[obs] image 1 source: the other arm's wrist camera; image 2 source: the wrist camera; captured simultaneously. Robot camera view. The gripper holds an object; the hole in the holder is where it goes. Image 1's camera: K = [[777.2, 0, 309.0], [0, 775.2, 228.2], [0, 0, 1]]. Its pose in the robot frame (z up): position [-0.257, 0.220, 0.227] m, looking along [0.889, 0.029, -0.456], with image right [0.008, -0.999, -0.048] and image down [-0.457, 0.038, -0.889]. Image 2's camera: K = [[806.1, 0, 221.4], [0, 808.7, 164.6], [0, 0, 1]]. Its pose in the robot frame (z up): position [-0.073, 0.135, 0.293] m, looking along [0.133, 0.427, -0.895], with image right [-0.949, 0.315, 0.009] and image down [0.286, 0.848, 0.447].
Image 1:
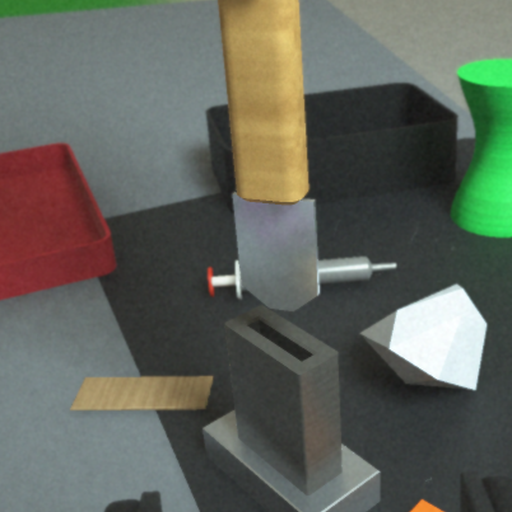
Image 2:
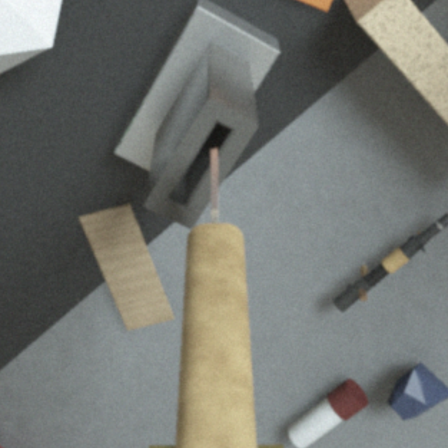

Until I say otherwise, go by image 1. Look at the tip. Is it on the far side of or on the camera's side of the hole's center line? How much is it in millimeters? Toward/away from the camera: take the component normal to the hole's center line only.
5.9 mm to the camera's side
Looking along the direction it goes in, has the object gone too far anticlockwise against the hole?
Yes
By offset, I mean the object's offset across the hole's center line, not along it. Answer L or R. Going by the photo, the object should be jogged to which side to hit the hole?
L
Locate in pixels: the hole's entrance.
[279, 337]
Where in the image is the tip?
[281, 309]
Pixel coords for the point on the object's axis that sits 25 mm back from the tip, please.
[276, 243]
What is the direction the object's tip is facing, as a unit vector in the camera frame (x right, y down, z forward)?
[0.05, 0.89, 0.46]
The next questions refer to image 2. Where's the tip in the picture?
[215, 178]
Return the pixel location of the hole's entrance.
[199, 166]
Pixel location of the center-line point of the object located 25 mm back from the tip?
[215, 222]
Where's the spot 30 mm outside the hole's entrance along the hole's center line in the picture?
[198, 215]
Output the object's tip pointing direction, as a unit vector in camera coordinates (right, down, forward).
[-0.01, -0.45, 0.89]
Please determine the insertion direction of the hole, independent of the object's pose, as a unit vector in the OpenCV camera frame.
[-0.01, -0.45, 0.89]
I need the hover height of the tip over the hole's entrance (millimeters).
15.5
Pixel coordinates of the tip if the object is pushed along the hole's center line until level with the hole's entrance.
[215, 155]
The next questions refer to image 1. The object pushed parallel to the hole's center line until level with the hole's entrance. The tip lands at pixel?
[284, 347]
